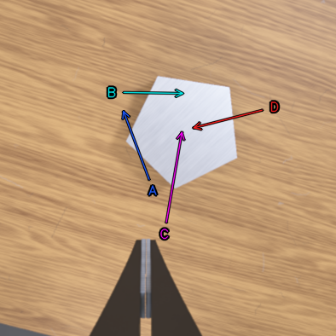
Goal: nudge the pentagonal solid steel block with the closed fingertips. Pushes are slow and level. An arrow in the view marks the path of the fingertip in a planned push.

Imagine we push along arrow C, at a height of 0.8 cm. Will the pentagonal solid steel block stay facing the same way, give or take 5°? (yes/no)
yes
